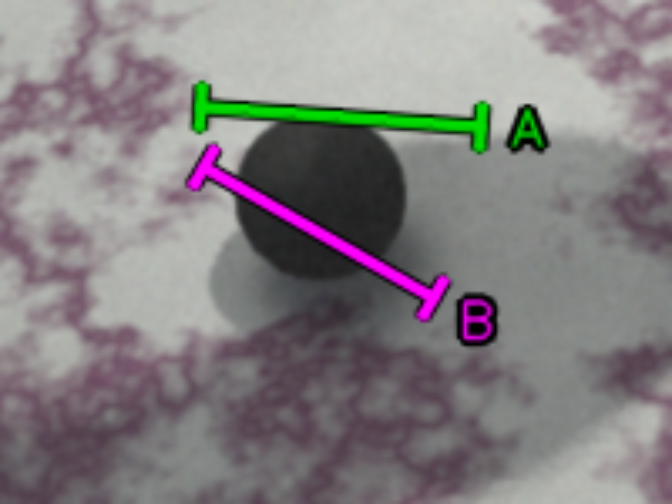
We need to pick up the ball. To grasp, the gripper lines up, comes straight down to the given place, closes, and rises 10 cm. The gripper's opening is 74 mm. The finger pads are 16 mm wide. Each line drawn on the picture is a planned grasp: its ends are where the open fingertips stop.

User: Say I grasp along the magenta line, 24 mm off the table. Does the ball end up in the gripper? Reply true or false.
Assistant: true
